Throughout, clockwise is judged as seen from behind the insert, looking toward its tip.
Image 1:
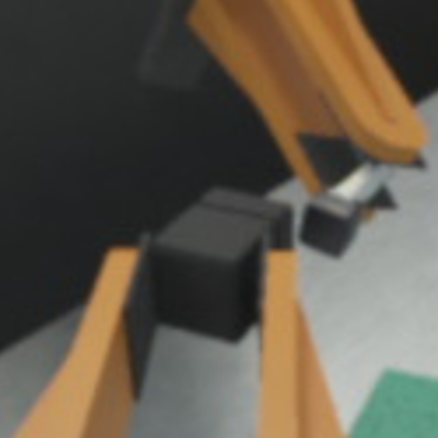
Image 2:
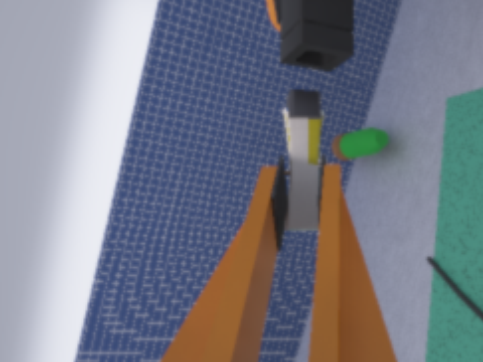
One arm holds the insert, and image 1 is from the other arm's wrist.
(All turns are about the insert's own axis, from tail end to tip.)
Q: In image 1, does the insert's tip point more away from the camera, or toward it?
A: toward
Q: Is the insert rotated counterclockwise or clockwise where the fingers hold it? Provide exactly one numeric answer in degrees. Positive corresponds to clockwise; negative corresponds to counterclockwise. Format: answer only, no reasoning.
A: 15
